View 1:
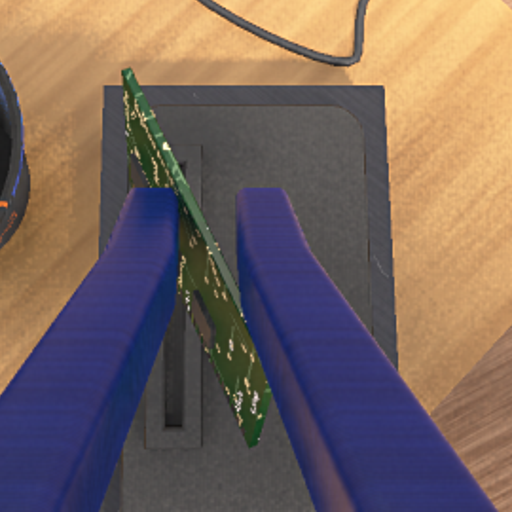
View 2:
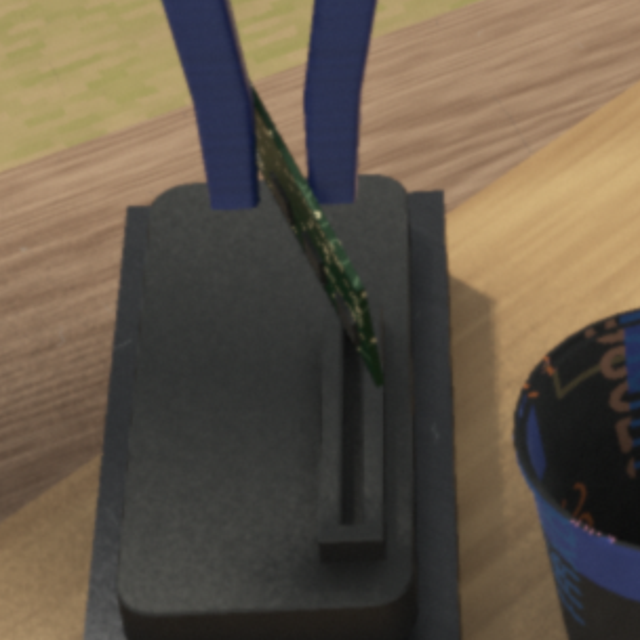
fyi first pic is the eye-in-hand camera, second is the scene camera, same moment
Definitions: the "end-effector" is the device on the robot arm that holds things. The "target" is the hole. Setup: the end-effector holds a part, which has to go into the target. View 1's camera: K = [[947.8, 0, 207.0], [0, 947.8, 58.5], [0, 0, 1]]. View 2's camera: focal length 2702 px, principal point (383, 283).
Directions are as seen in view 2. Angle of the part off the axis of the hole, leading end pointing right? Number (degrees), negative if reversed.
3
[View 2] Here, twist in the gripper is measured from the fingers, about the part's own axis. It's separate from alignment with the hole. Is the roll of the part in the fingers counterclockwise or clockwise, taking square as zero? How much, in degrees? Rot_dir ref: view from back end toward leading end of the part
Counterclockwise, 24 deg
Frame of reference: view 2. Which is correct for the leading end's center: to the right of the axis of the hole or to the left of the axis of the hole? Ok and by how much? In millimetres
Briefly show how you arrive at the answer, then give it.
Leading end at (317, 269), hole at (351, 416)
Gap along the axis ≈ 35.6 mm
Pushed straight in, it lands at (332, 405)
Its miss has a component of 18.0 px left
Scale that way ≈ 5.14 px/mm
Offset = 18.0 / 5.14 = 3.5 mm
Answer: Left, 3.5 mm
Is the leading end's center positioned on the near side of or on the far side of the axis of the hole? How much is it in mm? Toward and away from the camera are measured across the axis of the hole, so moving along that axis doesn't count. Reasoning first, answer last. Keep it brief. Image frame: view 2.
Leading end at (317, 269), hole at (351, 416)
Gap along the axis ≈ 35.6 mm
Pushed straight in, it lands at (332, 405)
Its miss has a component of 12.6 px to the far side
Scale that way ≈ 3.59 px/mm
Offset = 12.6 / 3.59 = 3.5 mm
Answer: Far side, 3.5 mm
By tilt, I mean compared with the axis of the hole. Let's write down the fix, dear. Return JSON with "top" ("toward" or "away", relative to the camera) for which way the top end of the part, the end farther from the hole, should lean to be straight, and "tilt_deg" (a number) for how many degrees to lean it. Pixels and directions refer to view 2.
{"top": "away", "tilt_deg": 21}
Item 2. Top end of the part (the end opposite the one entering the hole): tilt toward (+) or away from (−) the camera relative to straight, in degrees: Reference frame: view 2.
21°
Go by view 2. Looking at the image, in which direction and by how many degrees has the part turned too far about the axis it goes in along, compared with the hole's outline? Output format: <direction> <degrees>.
counterclockwise 24
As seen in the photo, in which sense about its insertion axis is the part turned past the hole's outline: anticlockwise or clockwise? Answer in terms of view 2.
anticlockwise
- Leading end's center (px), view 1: (188, 303)
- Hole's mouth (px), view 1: (174, 290)
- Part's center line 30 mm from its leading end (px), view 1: (191, 231)
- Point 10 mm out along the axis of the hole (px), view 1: (172, 289)
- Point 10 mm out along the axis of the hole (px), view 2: (347, 379)
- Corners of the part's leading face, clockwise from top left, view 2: (255, 163), (262, 159), (383, 381), (375, 385)
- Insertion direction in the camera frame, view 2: [0.06, 0.74, 0.67]
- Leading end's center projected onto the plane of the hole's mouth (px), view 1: (191, 305)
